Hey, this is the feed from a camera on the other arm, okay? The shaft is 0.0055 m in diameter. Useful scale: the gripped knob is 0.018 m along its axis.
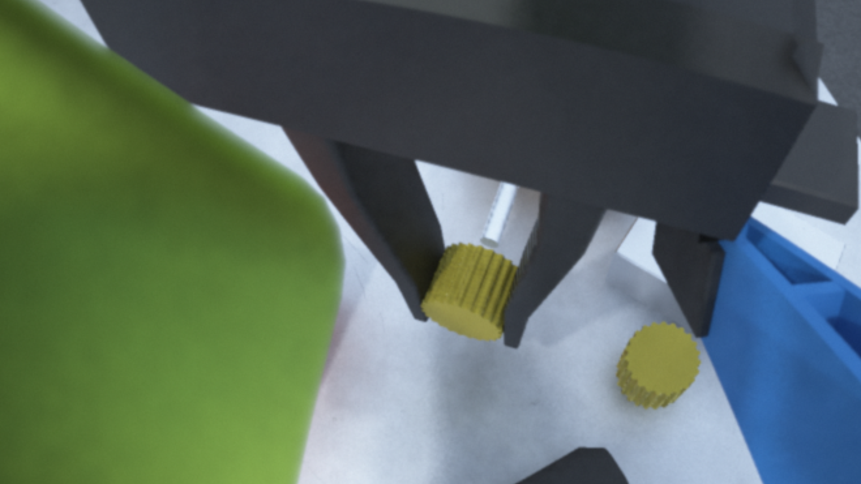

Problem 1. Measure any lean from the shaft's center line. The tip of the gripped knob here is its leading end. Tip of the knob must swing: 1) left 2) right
1
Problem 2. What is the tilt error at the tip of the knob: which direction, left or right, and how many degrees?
Right, 2°
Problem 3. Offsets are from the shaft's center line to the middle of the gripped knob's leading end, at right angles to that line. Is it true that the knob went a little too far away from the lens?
Yes
